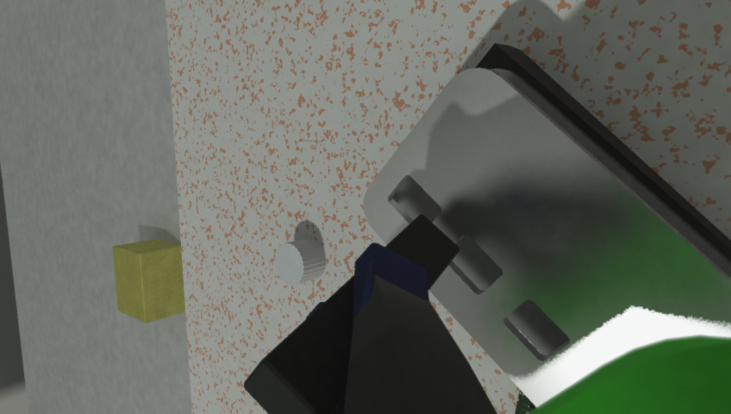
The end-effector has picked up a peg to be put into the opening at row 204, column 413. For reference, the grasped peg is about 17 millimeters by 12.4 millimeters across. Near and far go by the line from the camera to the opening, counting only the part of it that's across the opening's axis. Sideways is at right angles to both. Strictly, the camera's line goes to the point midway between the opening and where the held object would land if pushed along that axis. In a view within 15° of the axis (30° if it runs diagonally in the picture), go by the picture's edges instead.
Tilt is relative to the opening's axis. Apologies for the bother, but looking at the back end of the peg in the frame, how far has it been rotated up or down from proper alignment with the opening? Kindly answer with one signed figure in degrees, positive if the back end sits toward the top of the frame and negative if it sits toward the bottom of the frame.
-8°
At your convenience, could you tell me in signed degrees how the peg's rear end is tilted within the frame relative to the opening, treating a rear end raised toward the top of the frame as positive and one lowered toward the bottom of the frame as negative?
-8°
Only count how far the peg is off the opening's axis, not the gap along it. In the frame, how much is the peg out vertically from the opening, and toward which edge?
13.8 mm, toward the bottom edge
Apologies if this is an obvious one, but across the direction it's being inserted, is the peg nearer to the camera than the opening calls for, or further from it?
nearer
